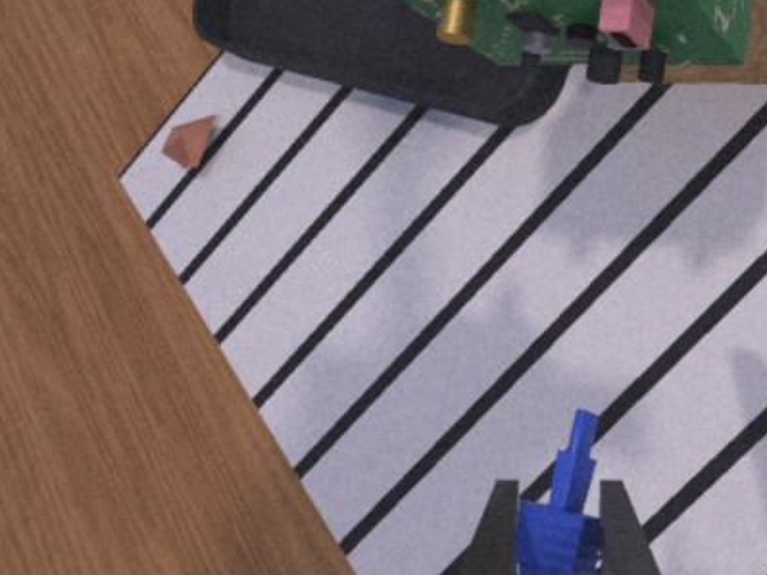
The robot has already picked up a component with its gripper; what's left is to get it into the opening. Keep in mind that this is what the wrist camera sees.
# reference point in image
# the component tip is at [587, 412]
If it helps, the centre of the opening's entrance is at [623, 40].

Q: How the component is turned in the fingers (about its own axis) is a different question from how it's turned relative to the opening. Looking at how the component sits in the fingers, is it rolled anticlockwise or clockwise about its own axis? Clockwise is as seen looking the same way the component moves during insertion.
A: anticlockwise

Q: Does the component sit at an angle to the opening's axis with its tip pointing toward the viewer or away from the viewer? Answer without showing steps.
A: away

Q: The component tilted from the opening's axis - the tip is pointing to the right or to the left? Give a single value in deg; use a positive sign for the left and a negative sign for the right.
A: -5

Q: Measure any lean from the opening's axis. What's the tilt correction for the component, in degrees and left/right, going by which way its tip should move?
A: 5° left

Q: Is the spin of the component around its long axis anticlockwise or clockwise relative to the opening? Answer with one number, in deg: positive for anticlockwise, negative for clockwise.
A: -3

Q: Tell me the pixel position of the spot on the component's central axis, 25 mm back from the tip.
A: [554, 559]

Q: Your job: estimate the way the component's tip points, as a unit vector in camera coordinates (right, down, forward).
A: [0.23, -0.94, 0.27]

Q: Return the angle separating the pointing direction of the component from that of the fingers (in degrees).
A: 58 degrees

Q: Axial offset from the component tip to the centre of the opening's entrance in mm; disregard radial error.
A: 69 mm
